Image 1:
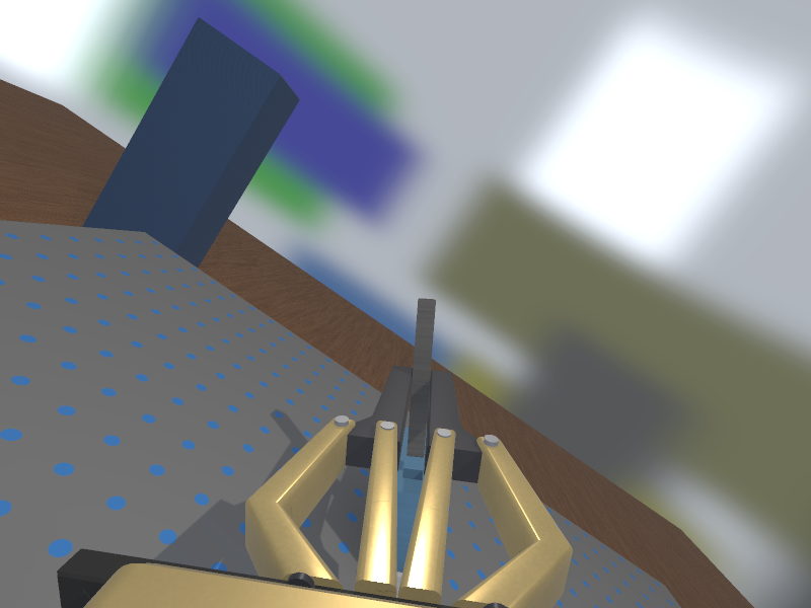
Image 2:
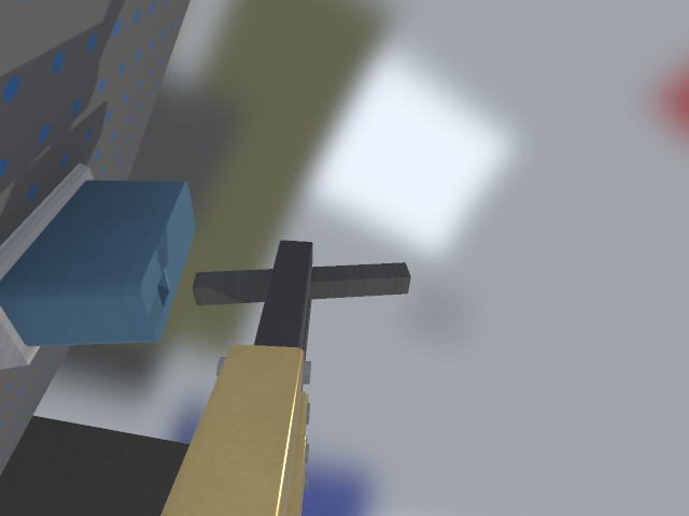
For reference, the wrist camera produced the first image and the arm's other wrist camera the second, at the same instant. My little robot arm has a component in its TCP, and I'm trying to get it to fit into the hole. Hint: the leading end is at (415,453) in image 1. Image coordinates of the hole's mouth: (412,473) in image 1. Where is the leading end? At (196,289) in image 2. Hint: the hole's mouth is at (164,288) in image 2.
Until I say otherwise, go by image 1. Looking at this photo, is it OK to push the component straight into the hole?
Yes. It's lined up and straight, so push it straight in.
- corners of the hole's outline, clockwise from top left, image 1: (403,467), (422,469), (421,480), (402,477)
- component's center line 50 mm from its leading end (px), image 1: (423,347)
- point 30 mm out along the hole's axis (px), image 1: (419,412)
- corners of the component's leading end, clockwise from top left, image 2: (196,272), (200,289), (196,305), (191,288)
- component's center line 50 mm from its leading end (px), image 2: (345,281)
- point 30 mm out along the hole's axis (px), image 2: (256,286)
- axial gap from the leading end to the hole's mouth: 10.2 mm
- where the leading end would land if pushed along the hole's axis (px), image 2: (164,289)
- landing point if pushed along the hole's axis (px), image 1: (413,473)
